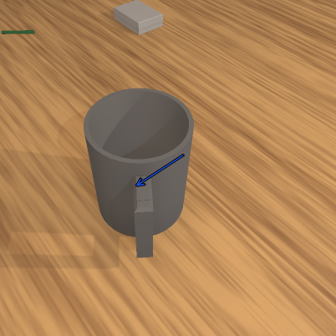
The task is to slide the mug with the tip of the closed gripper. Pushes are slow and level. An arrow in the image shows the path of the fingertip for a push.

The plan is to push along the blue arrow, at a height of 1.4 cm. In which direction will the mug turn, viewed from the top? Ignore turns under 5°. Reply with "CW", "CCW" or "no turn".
CCW

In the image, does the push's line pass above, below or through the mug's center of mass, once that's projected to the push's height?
Above it

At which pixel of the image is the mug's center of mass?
[140, 176]
